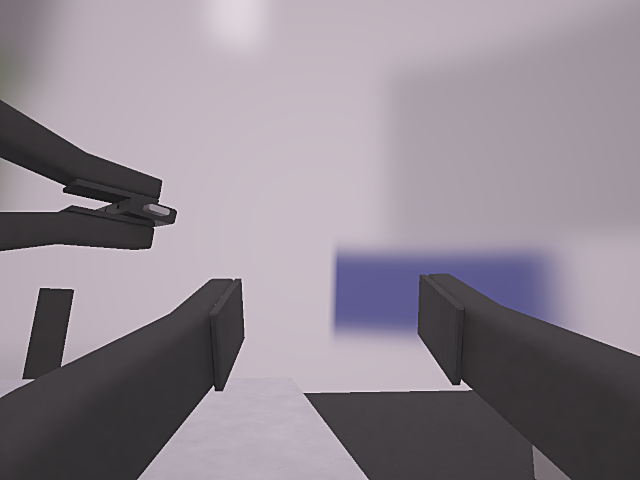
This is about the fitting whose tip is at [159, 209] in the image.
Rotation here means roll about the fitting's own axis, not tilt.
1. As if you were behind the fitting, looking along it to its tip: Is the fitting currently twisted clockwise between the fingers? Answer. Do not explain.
No
